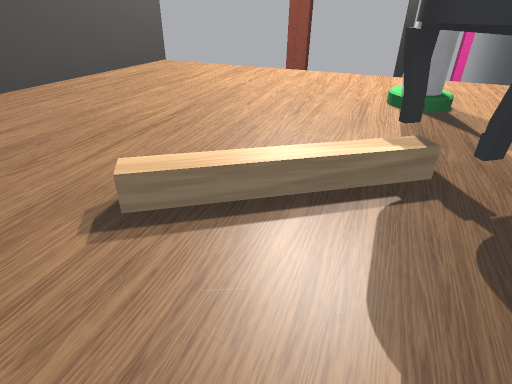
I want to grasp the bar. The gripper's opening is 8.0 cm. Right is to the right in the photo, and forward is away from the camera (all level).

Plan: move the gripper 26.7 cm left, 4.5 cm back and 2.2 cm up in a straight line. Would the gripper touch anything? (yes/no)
no
